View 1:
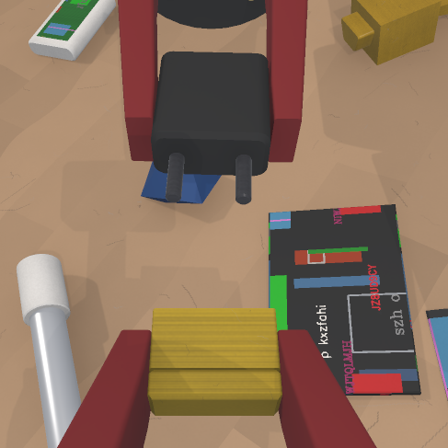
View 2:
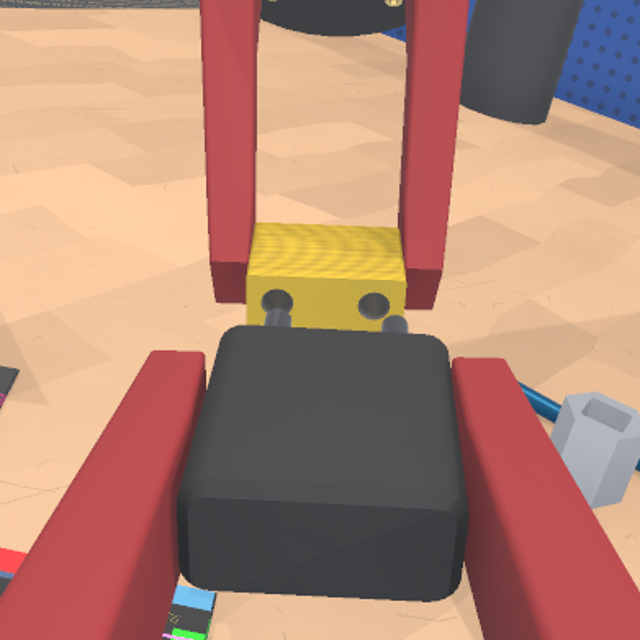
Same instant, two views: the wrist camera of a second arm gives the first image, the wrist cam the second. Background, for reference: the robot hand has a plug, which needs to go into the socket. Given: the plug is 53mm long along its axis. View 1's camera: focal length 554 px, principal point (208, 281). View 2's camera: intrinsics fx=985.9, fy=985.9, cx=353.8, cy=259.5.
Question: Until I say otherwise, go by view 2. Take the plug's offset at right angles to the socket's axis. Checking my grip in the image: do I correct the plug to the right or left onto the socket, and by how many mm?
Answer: Left, 2 mm
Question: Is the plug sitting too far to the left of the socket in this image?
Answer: No
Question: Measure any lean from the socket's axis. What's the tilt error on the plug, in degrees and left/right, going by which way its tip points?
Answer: 2° right
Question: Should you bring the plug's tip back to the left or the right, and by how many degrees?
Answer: The left, 2°
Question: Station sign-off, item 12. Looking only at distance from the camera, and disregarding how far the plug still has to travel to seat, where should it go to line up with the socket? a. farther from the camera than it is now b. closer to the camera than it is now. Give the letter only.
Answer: a
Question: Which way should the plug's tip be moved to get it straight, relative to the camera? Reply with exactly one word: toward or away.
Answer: toward
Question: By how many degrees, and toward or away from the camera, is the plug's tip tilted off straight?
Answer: 2 degrees, away from the camera.
